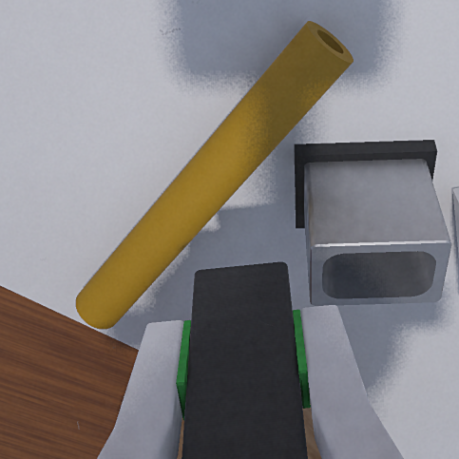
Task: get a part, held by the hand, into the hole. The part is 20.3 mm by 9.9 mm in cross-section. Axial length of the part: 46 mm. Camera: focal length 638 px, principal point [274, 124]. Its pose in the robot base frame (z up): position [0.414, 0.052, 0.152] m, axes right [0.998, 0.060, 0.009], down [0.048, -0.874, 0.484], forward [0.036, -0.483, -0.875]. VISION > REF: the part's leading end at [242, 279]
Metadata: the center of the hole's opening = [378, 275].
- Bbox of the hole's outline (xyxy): [322, 251, 435, 298]
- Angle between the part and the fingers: 9°
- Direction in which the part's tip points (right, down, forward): [-0.06, -0.52, 0.85]
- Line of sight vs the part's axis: 45°
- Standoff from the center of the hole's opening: 12 mm
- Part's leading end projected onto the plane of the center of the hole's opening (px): [244, 239]
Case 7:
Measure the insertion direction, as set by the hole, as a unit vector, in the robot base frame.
[-0.01, 0.14, -0.99]
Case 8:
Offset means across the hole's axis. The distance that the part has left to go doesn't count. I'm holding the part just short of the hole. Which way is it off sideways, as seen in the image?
Left.
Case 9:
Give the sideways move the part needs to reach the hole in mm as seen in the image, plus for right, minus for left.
+32 mm
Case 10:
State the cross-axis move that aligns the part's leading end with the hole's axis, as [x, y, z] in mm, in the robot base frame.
[33.7, -11.5, -2.1]
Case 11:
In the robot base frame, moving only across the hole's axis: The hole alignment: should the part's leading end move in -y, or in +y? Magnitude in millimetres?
-y, 12 mm
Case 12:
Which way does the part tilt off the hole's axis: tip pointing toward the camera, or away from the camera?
Away
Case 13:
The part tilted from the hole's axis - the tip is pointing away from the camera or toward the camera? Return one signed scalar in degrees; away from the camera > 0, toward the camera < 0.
5
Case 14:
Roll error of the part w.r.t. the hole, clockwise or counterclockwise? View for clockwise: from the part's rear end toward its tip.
Counterclockwise
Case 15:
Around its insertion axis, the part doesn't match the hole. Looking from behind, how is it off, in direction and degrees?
Counter-clockwise by 3°
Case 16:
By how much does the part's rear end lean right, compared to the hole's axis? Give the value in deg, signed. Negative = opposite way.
3
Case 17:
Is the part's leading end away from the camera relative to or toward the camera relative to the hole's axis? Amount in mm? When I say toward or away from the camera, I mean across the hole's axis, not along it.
Toward, 17 mm
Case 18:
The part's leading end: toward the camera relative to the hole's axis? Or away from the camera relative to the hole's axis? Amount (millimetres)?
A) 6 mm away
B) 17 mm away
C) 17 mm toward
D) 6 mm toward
C
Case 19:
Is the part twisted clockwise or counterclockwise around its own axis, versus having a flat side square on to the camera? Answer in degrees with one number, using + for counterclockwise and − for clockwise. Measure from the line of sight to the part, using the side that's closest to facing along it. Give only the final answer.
5
